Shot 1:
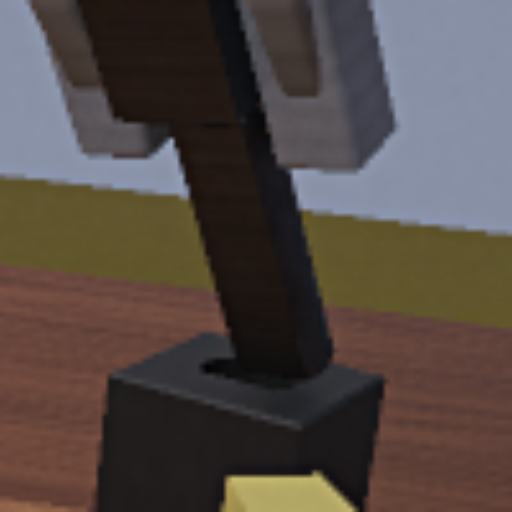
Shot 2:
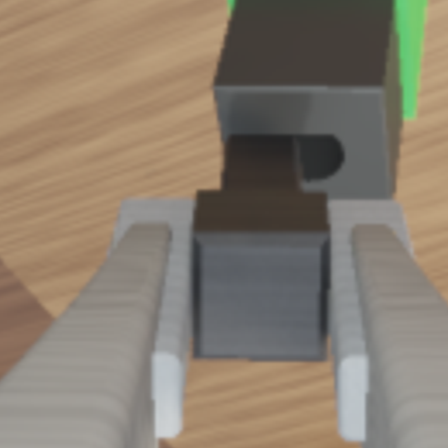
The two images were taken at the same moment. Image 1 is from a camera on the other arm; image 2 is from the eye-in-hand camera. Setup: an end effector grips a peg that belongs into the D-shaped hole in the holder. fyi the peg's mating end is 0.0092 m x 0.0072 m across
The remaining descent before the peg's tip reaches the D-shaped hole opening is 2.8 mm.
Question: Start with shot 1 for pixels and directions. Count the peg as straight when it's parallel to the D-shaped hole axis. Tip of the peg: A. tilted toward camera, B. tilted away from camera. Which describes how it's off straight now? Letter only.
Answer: B

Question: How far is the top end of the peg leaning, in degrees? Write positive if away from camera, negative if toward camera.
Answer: -19°

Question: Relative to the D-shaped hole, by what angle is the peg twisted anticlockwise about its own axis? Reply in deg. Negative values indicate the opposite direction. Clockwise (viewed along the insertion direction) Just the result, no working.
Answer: -5

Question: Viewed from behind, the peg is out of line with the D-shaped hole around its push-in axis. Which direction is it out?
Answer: Clockwise

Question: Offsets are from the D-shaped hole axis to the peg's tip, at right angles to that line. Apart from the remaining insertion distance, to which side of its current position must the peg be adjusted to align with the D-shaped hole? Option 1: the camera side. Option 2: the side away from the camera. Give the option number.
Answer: 2

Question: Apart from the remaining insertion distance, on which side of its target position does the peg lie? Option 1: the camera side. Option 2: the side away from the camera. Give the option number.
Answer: 1

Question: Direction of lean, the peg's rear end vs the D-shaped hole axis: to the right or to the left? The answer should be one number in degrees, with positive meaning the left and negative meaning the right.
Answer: +19

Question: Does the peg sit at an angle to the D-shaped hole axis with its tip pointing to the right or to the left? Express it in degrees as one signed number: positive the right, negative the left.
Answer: +19
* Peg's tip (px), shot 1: x=286, y=362
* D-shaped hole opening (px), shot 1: x=249, y=373
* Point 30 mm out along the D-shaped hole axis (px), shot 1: x=290, y=68
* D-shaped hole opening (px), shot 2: x=304, y=152
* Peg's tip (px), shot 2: x=261, y=154
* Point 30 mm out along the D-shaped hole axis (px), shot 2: x=269, y=345
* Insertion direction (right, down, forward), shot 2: [0.17, -0.63, 0.76]
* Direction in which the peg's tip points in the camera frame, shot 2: [0.04, -0.25, 0.97]
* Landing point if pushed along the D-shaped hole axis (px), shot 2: x=264, y=138
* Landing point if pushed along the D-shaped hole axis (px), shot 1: x=282, y=390
